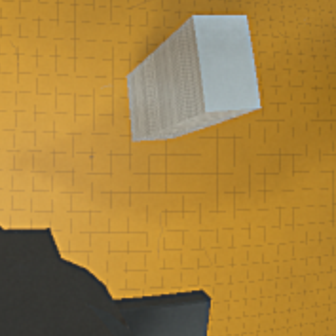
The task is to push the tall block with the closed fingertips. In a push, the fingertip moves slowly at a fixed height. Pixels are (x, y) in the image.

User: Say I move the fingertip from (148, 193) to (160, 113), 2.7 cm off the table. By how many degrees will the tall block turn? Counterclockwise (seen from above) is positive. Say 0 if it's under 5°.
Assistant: 0
